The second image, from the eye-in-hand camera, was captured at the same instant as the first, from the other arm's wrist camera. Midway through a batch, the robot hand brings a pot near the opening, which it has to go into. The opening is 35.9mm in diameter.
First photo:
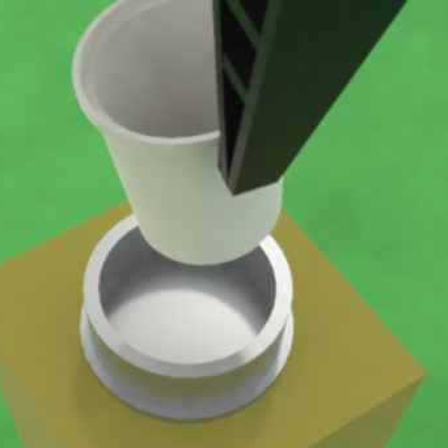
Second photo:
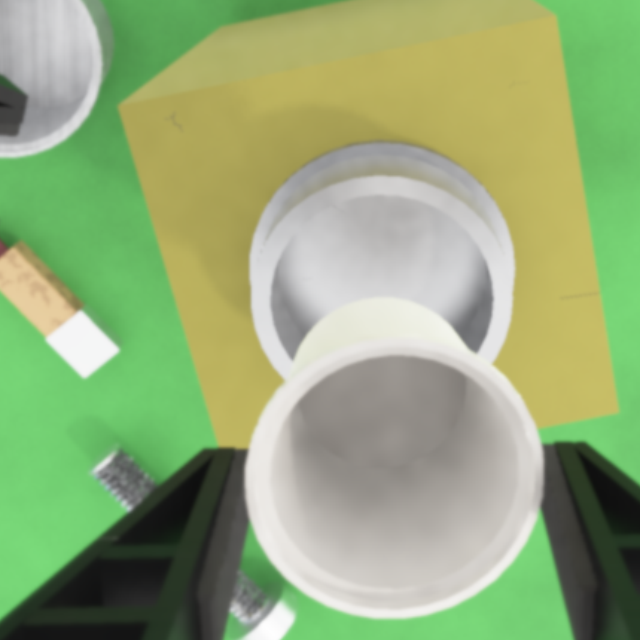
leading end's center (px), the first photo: (207, 204)
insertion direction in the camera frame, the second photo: [-0.04, -0.32, 0.95]
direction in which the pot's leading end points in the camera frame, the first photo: [0.14, 0.47, 0.87]
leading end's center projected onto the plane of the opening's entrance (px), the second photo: (382, 322)
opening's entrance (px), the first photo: (187, 284)

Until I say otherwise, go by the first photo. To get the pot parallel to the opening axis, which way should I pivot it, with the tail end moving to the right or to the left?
right
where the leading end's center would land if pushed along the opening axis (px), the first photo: (203, 279)
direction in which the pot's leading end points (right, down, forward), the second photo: [-0.09, -0.20, 0.97]
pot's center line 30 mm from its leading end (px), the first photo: (188, 78)
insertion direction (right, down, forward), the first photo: [0.01, 0.47, 0.88]
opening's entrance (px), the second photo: (382, 302)
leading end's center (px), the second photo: (381, 386)
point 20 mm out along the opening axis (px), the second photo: (382, 351)
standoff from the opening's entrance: 24.5 mm
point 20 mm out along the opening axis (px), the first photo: (189, 225)

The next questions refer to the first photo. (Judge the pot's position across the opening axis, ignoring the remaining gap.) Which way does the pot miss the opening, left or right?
right

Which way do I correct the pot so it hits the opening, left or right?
left
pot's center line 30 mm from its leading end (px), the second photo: (394, 466)

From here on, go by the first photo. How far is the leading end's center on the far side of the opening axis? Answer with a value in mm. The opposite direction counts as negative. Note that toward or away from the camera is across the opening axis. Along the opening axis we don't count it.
1.4

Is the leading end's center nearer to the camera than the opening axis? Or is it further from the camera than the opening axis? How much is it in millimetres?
further, 1.4 mm
